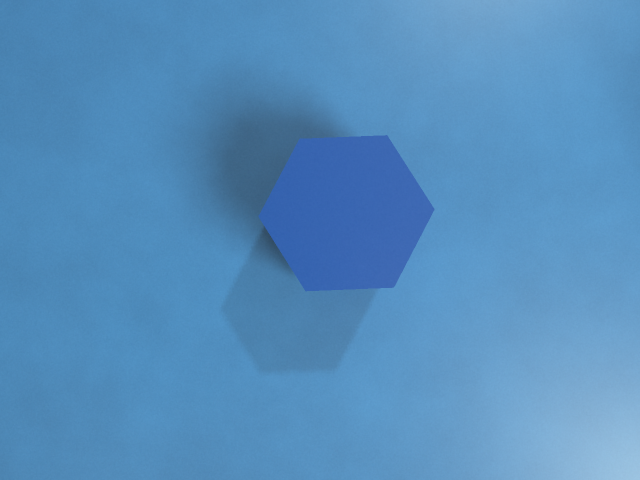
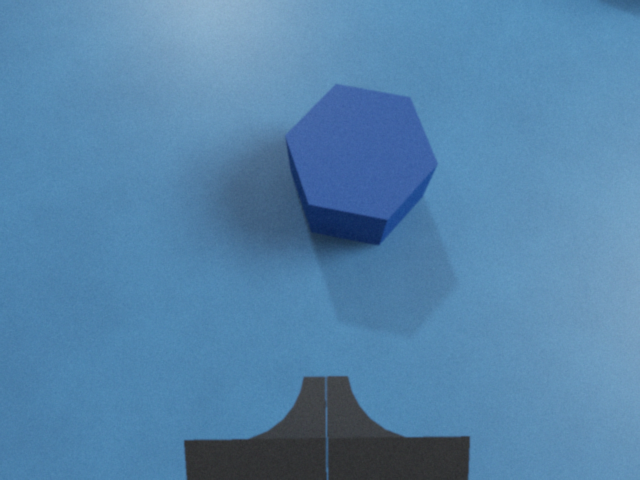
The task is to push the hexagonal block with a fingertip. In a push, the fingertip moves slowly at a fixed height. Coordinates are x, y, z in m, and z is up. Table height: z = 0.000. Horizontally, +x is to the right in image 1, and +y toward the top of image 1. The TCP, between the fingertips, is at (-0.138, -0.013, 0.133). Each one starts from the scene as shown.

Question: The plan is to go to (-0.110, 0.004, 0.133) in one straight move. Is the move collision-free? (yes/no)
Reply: yes

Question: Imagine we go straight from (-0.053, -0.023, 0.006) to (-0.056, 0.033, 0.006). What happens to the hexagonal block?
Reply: It slides along with almost no turn.

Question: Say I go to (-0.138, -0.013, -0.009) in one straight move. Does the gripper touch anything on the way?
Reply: Yes

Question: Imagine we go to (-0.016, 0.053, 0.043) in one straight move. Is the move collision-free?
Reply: Yes
